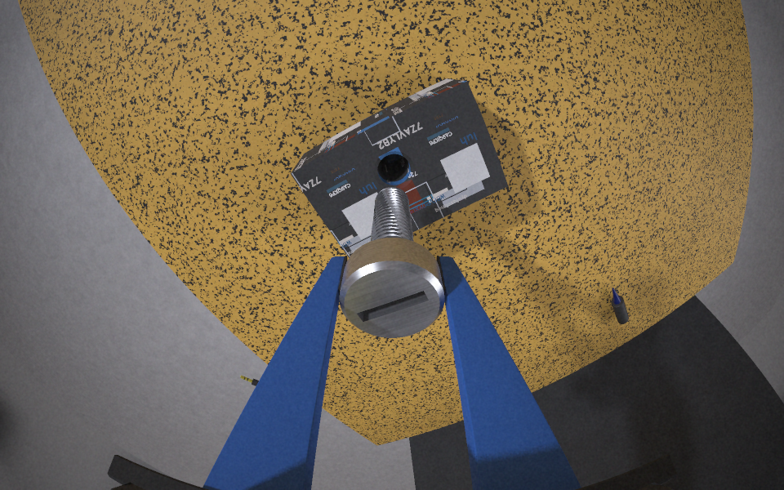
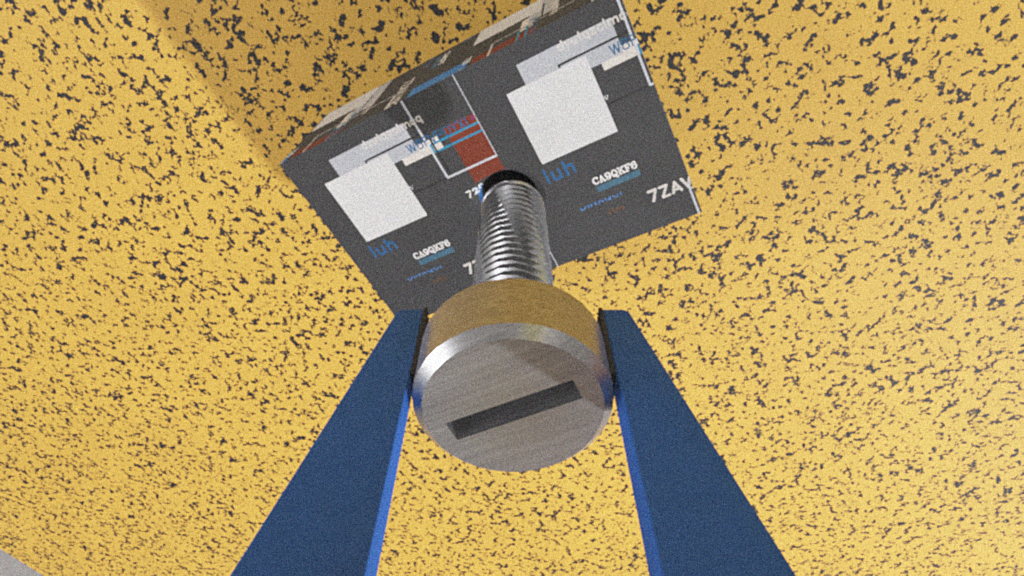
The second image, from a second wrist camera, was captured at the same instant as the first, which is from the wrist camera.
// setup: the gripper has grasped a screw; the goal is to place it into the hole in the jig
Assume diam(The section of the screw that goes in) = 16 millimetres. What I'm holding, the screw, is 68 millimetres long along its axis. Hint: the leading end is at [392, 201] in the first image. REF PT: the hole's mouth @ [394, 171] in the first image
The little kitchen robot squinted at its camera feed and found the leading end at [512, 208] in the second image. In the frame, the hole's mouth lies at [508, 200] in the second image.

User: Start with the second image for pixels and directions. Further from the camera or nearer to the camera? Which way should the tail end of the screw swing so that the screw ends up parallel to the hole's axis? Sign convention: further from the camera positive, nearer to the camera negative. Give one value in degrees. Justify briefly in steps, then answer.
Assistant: If it were straight, the screw would be seen about 28° from end-on
It's seen about 26° from end-on
Its tail end leans 28 - 26 = 2° nearer to the camera, so its leading end points further from the camera
Answer: 2
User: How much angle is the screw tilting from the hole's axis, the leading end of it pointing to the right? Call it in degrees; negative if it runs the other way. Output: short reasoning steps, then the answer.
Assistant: Leading end at [512, 208]
50 mm back along its center line: [512, 335]
If it were straight, that would be at [490, 342]
The difference has a component of 20.4 px to the right
At about 5.7 px/mm, that's 20.4 / 5.7 = 3.6 mm
Its tail end leans asin(3.6 / 50) = 4° that way, so its leading end points to the left
Answer: -4
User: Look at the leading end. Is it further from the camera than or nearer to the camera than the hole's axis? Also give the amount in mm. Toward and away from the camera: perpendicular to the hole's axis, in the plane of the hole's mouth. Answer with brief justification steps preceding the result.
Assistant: The second image: leading end at [512, 208], hole at [508, 200]
The first image: leading end at [392, 201], hole at [394, 171]
Let g be the gap along the axis, d the offset away from the second image's camera, and s the offset to the right in the second image
s ≈ 1.4 mm
In the second image it looks 1.7 mm out along the axis: 0.47 g + 0.89 d - 0.01 s = 1.7
In the first image it looks 13.4 mm out along the axis: 0.32 g - 0.87 d - 0.38 s = 13.4
Solving: g = 20.0 mm, d = -8.6 mm
Answer: Nearer, 8.6 mm
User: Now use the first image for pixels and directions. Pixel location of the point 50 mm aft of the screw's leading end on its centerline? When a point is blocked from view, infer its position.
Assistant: [392, 267]
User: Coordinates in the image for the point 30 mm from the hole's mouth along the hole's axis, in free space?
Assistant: [400, 192]
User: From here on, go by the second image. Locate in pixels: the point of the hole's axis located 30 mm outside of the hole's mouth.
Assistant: [498, 259]
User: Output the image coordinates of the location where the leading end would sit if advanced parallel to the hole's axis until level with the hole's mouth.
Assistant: [518, 173]
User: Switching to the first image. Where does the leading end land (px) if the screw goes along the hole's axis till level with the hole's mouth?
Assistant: [388, 186]
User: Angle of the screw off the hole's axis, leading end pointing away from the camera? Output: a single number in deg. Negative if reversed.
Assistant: -1
